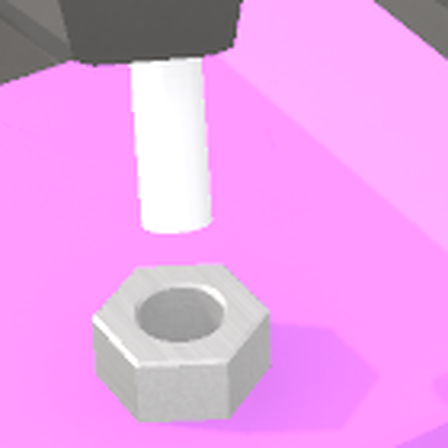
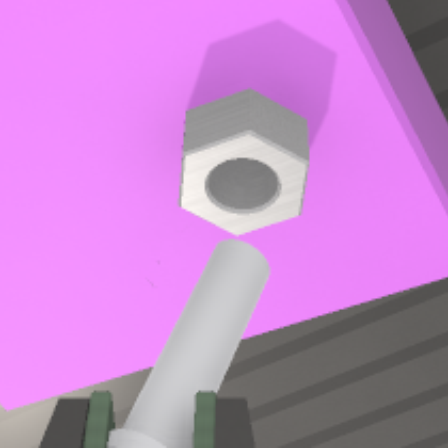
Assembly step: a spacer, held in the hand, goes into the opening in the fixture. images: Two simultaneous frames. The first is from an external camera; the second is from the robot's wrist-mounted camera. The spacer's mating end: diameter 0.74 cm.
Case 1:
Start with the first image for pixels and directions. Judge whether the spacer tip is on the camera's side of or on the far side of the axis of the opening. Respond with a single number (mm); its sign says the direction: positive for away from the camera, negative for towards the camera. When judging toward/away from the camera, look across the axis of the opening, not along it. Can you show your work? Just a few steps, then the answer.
The first image: tip at (177, 222), opening at (180, 311)
The second image: tip at (241, 262), opening at (242, 186)
Let g be the gap along the axis, d the offset away from the first image's camera, and s the offset to the right in the first image
s ≈ 0.0 mm
In the first image it looks 9.4 mm out along the axis: 0.77 g + 0.64 d = 9.4
In the second image it looks 0.0 mm across the axis (right is positive): -1.0 d + 0.06 s = 0.0
Solving: g = 12.2 mm, d = 0.0 mm
So: 0.0
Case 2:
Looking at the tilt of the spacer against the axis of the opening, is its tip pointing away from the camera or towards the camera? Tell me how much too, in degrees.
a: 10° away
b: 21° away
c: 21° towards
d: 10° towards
c
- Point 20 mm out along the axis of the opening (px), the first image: (174, 162)
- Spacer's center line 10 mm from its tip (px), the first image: (170, 131)
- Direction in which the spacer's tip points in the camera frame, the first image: [0.05, 0.97, 0.22]
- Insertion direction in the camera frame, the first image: [-0.01, 0.83, 0.55]
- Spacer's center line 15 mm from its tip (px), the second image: (191, 366)
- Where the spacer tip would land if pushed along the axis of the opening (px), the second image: (243, 186)
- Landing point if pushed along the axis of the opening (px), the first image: (180, 311)
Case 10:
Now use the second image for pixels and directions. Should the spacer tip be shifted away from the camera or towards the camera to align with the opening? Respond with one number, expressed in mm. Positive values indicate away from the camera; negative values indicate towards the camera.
0.0
